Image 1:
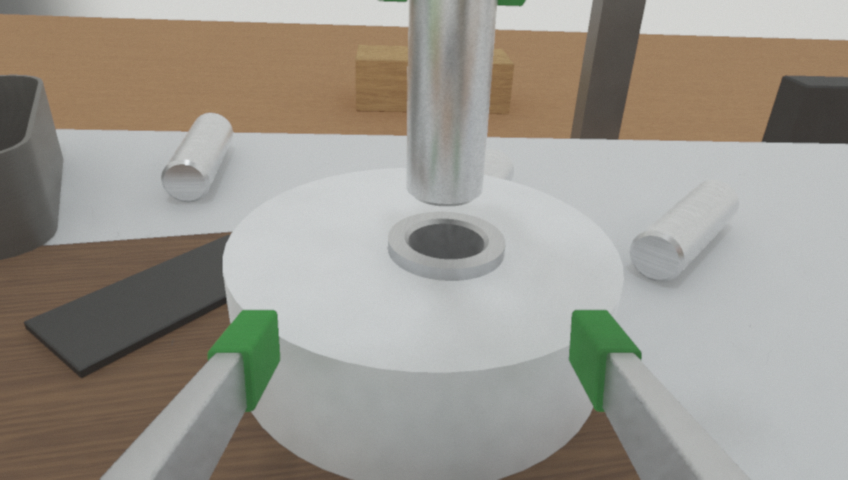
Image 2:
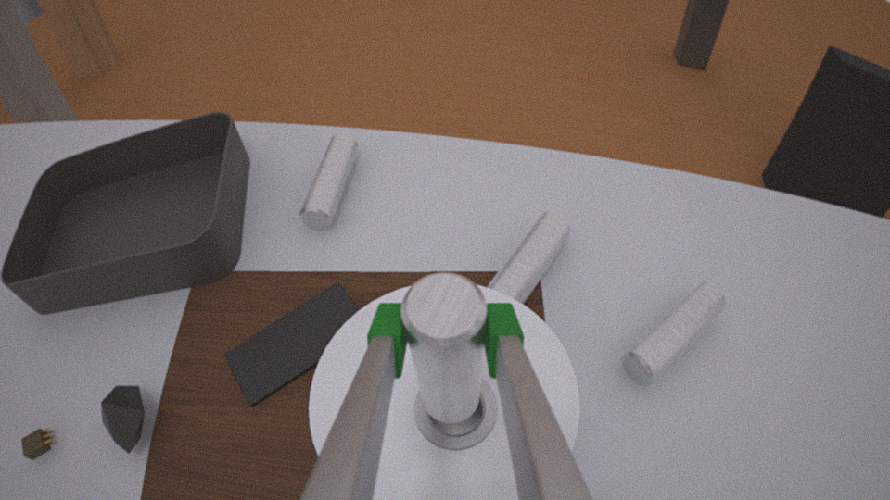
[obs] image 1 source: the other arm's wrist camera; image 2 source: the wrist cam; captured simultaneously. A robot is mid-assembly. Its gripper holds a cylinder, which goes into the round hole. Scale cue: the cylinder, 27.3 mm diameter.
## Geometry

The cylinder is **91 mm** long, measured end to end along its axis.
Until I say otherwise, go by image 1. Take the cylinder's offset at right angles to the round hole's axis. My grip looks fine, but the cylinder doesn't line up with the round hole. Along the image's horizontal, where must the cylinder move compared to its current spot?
To the right of it.
